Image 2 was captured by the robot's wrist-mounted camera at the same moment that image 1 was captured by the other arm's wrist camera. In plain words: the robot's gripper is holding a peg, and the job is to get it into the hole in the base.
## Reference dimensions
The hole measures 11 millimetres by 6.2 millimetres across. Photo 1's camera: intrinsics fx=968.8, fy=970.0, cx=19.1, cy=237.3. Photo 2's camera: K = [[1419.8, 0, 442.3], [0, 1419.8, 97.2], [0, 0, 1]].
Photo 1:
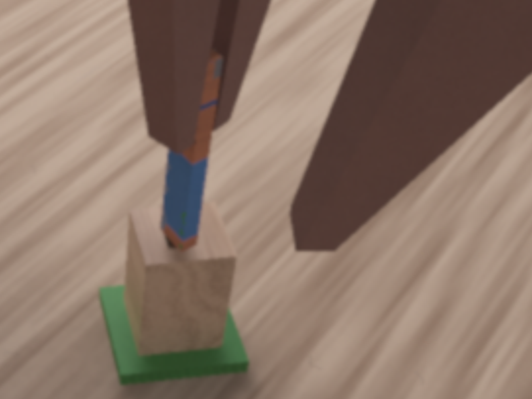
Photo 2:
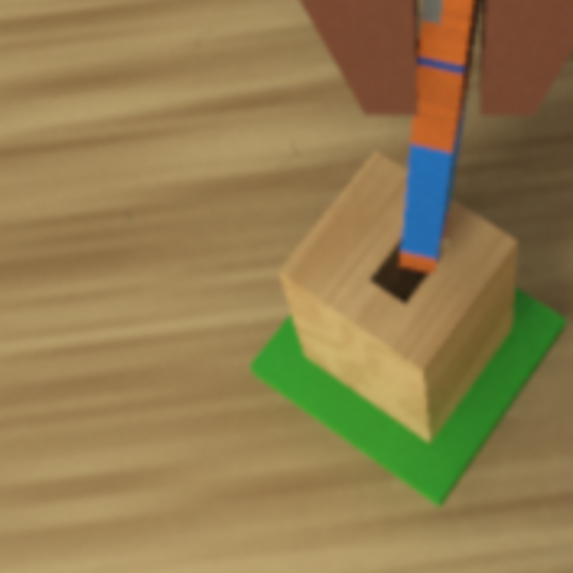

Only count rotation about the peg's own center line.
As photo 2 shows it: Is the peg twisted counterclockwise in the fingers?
no

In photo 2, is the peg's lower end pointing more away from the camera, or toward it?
away

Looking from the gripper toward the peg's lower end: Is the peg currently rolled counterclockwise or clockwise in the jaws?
clockwise

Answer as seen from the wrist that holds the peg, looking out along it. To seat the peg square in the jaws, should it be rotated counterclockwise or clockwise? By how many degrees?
counterclockwise, 12 degrees

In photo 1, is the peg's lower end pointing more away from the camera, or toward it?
away

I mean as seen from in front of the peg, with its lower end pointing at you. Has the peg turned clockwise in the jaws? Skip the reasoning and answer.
no
